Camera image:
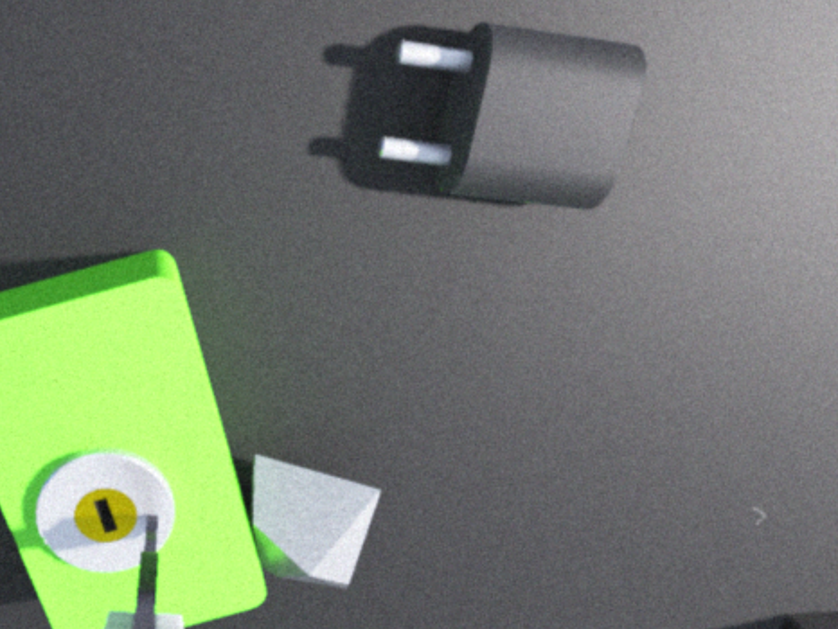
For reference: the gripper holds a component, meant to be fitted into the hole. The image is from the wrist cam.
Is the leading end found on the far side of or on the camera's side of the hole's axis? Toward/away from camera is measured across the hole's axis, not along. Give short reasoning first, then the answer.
Leading end at [152, 519], hole at [105, 515]
Gap along the axis ≈ 0.3 mm
Pushed straight in, it lands at [152, 518]
Its miss has a component of 3.1 px away from the camera
Scale that way ≈ 3.86 px/mm
Offset = 3.1 / 3.86 = 0.8 mm
Answer: far side
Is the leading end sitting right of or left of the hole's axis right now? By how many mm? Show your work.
Leading end at [152, 519], hole at [105, 515]
Gap along the axis ≈ 0.3 mm
Pushed straight in, it lands at [152, 518]
Its miss has a component of 46.8 px right
Scale that way ≈ 4.48 px/mm
Offset = 46.8 / 4.48 = 10.4 mm
Answer: right, 10.4 mm
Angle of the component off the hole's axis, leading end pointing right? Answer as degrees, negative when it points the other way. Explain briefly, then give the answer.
Leading end at [152, 519]
30 mm back along its center line: [145, 606]
If it were straight, that would be at [155, 600]
The difference has a component of 9.5 px left
At about 5.22 px/mm, that's 9.5 / 5.22 = 1.8 mm
Its tail end leans asin(1.8 / 30) = 3° that way, so its leading end points right
Answer: 3
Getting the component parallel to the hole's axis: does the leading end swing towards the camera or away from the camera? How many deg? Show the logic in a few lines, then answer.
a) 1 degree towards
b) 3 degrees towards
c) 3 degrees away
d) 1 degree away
If it were straight, the component would be seen about 31° from end-on
It's seen about 34° from end-on
Its tail end leans 34 - 31 = 3° away from the camera, so its leading end points towards the camera
Answer: c
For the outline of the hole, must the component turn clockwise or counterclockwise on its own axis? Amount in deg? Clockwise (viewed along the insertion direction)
counterclockwise, 20 degrees
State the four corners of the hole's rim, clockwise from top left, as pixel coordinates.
[93, 501], [106, 497], [118, 529], [105, 533]
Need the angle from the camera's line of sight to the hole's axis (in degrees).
31 degrees
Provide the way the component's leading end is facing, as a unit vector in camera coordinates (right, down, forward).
[-0.03, -0.43, 0.90]
